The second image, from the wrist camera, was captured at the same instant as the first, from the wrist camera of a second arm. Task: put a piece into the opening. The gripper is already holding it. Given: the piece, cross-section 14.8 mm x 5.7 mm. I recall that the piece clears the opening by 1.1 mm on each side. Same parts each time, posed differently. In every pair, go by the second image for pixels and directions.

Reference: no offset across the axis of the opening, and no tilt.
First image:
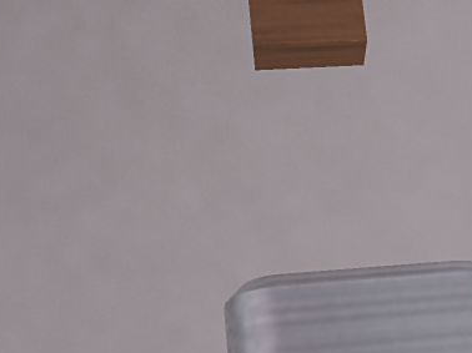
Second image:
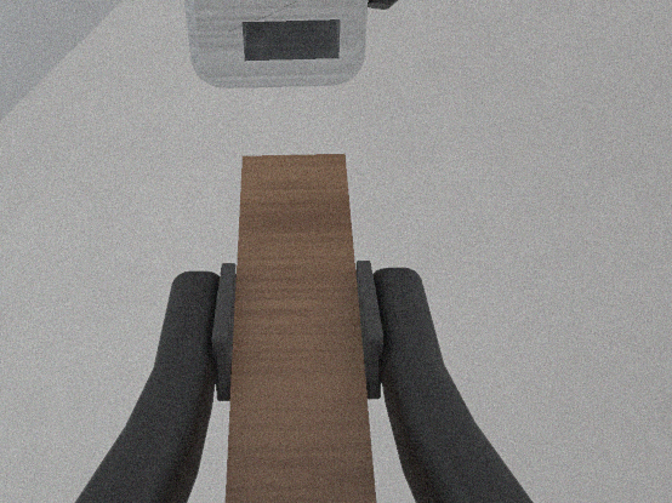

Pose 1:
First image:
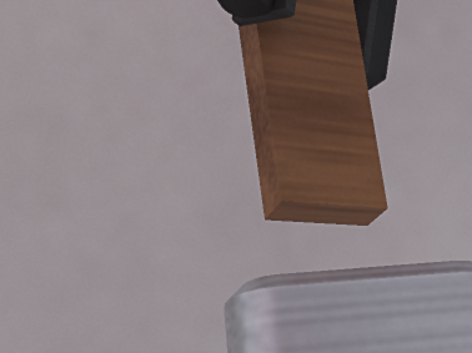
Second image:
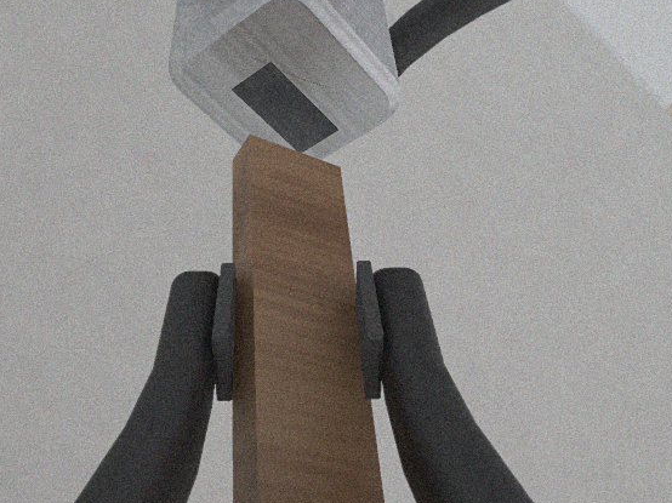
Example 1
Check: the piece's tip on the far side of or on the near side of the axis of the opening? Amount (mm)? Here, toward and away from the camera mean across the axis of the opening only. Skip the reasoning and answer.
0.2 mm to the far side

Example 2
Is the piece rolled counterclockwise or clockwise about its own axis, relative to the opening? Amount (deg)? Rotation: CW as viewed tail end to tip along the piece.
23° counterclockwise

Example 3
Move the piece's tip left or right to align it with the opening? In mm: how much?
0.2 mm right
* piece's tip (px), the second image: (286, 163)
